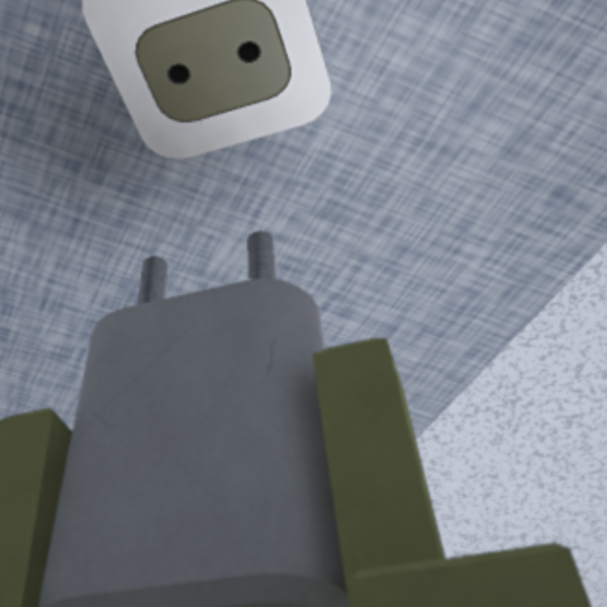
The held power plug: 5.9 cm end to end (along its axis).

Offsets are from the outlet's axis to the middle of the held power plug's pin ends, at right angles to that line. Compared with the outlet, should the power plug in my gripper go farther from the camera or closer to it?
It should go farther from the camera.
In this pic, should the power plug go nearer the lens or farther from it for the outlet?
Farther
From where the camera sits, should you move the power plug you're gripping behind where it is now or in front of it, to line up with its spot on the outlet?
Behind
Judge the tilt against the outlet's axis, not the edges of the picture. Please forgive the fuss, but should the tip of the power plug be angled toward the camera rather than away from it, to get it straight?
No
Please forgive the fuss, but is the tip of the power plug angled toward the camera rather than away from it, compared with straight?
Yes
